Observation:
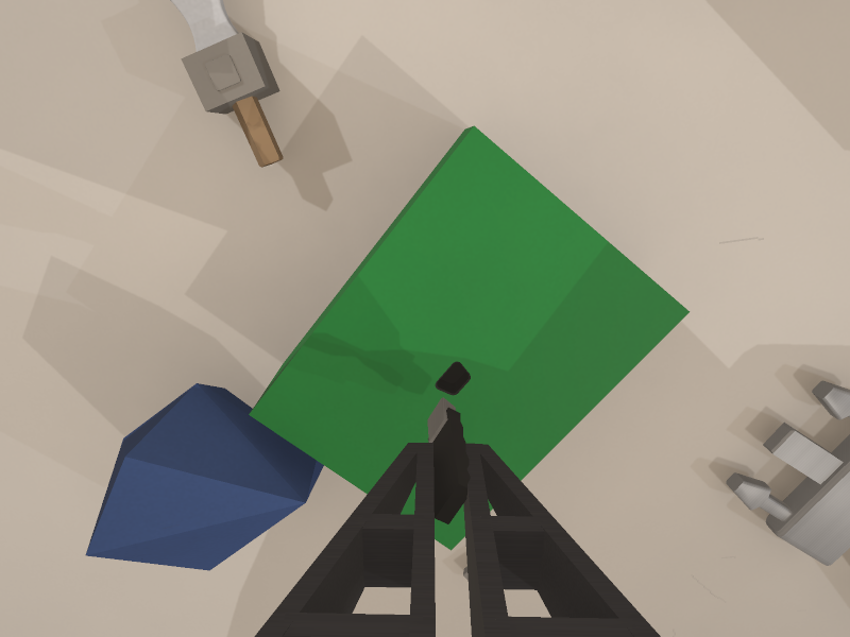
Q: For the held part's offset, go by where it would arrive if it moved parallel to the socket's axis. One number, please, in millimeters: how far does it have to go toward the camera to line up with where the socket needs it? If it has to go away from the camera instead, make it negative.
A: +3.9 mm
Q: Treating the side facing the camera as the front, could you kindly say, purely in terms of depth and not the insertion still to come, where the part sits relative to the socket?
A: Behind it
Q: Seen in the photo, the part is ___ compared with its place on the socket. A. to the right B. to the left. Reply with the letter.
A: B
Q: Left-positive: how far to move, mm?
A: -2.6 mm
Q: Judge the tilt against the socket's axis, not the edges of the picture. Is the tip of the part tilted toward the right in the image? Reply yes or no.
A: no
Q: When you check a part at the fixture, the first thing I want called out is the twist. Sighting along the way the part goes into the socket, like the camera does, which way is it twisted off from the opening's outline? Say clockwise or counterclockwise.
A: counterclockwise
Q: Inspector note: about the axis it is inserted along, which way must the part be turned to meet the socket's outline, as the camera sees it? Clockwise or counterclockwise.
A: clockwise
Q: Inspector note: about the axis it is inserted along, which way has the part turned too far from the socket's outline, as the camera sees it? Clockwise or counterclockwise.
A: counterclockwise
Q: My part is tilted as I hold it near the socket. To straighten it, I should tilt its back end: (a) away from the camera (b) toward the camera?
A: b
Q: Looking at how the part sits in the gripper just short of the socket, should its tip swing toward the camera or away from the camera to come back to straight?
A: Its tip should swing 2° away from the camera.
